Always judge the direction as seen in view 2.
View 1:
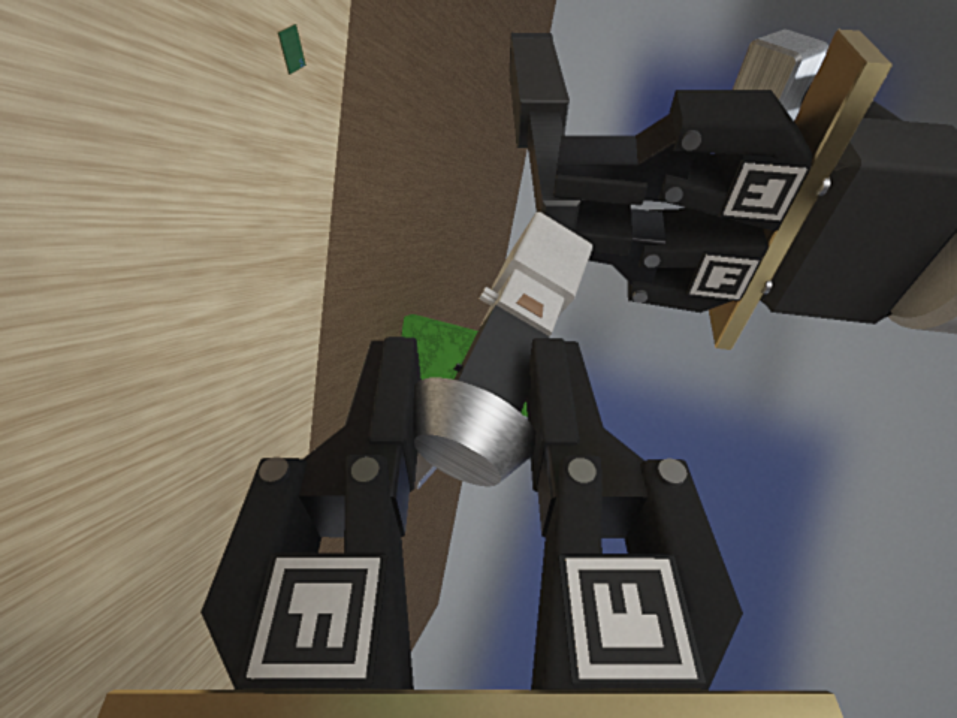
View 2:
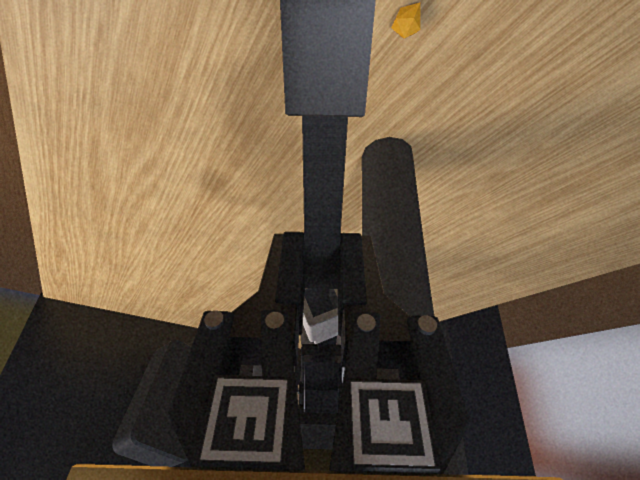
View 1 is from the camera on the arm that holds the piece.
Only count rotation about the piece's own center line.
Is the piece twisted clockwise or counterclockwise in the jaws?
Counterclockwise
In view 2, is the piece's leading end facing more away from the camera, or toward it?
Toward
